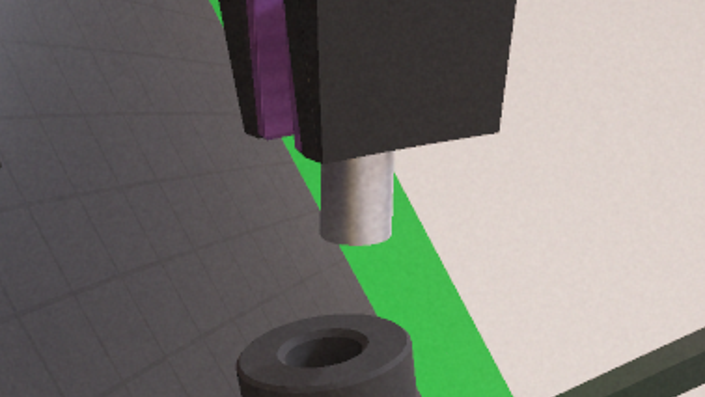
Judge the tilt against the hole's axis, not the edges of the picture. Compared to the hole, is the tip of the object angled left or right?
Left.

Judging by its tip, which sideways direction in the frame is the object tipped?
Left

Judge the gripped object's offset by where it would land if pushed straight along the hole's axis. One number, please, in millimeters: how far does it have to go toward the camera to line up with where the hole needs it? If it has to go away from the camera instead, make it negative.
+7.1 mm

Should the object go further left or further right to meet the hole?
left

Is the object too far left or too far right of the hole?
right
